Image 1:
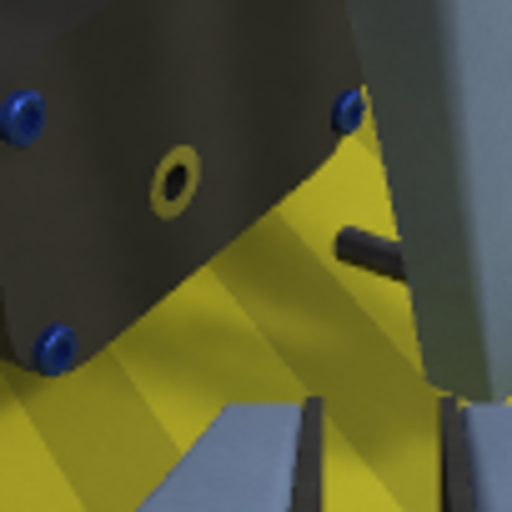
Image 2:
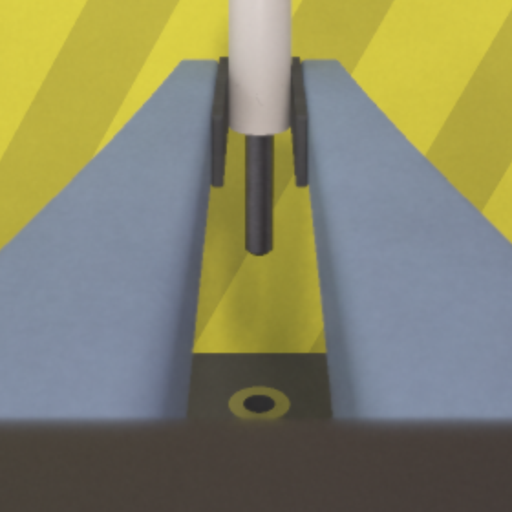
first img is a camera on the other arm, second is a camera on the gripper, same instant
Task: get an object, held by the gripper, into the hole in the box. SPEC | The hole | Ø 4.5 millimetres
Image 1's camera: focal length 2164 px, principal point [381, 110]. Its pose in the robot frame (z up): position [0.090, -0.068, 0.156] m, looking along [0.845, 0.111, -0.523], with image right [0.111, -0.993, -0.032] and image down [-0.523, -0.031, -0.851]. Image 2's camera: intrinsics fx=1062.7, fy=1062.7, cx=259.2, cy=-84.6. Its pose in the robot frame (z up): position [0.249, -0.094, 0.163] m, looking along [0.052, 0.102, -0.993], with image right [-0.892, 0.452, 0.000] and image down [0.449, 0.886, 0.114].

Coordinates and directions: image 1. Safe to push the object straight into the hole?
Yes. It's lined up and straight, so push it straight in.
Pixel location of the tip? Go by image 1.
[340, 241]
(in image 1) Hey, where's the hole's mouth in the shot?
[175, 182]
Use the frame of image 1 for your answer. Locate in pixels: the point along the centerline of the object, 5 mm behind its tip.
[379, 255]
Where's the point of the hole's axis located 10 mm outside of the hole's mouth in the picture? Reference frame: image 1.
[247, 207]
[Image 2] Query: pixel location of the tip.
[259, 251]
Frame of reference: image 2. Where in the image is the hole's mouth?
[259, 403]
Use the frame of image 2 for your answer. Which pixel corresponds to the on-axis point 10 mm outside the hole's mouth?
[259, 336]
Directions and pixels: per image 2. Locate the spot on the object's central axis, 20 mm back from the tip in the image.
[259, 110]
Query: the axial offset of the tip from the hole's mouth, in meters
0.0223
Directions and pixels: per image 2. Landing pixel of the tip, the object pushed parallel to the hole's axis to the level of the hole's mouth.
[259, 403]
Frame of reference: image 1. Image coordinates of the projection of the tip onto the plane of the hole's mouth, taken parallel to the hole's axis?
[175, 183]
